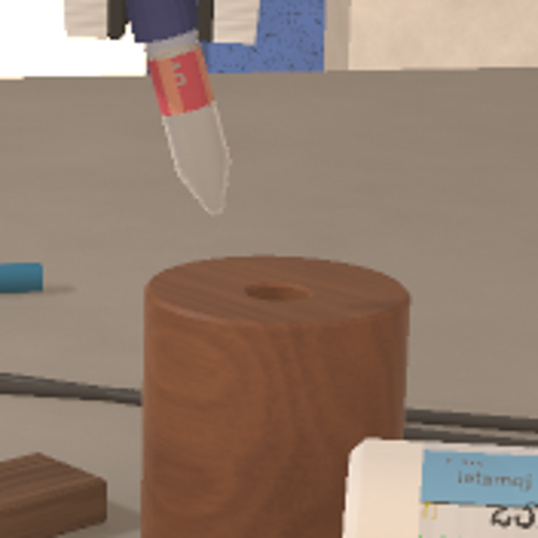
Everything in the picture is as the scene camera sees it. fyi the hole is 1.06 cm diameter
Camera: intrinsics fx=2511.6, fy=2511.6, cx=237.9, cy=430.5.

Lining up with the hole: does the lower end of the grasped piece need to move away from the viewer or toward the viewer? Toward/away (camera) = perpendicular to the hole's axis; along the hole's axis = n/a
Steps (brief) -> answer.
Lower end at [216, 214], hole at [278, 291]
Gap along the axis ≈ 15.1 mm
Pushed straight in, it lands at [214, 305]
Its miss has a component of 16.1 px toward the viewer
Scale that way ≈ 1.61 px/mm
Offset = 16.1 / 1.61 = 10.0 mm
Final answer: away
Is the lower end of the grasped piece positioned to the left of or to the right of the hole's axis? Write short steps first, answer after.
Lower end at [216, 214], hole at [278, 291]
Gap along the axis ≈ 15.1 mm
Pushed straight in, it lands at [214, 305]
Its miss has a component of 63.5 px to the left
Scale that way ≈ 6.15 px/mm
Offset = 63.5 / 6.15 = 10.3 mm
Final answer: left
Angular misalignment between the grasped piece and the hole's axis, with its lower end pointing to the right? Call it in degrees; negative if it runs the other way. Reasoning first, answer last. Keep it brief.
Lower end at [216, 214]
30 mm back along its center line: [167, 31]
If it were straight, that would be at [221, 25]
The difference has a component of 53.1 px to the left
At about 6.45 px/mm, that's 53.1 / 6.45 = 8.2 mm
Its rear end leans asin(8.2 / 30) = 16° that way, so its lower end points to the right
Final answer: 16
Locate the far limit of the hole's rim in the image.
[278, 283]
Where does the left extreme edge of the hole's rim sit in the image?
[246, 290]
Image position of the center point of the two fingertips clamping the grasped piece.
[162, 31]
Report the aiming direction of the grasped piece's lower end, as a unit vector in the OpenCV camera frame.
[0.25, 0.92, 0.32]
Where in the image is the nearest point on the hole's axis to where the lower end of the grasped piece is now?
[281, 201]
